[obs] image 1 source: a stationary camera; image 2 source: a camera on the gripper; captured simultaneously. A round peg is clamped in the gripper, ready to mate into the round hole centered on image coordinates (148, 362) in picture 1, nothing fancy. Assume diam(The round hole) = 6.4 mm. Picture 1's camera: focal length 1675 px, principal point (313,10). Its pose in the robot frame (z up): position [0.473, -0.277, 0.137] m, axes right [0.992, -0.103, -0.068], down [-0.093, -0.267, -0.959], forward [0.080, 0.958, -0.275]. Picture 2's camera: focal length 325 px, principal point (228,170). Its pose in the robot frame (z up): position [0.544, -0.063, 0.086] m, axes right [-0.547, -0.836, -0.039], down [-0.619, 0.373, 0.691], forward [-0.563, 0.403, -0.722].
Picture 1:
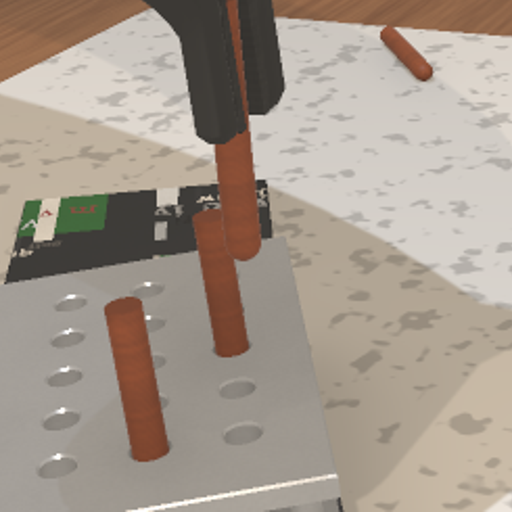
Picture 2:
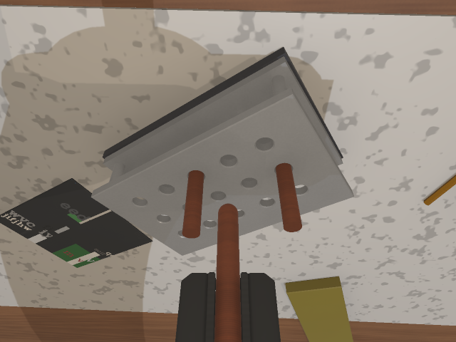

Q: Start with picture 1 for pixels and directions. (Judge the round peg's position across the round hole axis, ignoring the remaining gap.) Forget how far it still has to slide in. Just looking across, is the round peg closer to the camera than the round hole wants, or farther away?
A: closer
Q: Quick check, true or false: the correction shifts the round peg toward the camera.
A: False
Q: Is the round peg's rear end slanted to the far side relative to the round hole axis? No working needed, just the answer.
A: No
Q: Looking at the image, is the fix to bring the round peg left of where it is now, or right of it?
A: The fix is to bring it left.
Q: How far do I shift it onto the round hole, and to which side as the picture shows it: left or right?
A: 19.5 mm to the left
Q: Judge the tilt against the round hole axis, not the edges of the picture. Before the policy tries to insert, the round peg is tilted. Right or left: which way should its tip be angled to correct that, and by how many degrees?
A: Right, 3 degrees
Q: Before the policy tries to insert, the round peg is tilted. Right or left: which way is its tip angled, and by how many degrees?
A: Left, 3 degrees
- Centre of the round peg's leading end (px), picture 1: (244,258)
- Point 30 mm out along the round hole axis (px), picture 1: (120,210)
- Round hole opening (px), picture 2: (218,196)
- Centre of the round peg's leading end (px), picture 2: (228,206)
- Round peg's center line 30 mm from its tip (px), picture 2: (228,300)
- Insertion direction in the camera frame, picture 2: [0.00, -0.73, 0.68]
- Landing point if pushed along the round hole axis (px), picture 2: (228,150)
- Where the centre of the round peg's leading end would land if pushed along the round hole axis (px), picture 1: (266,391)
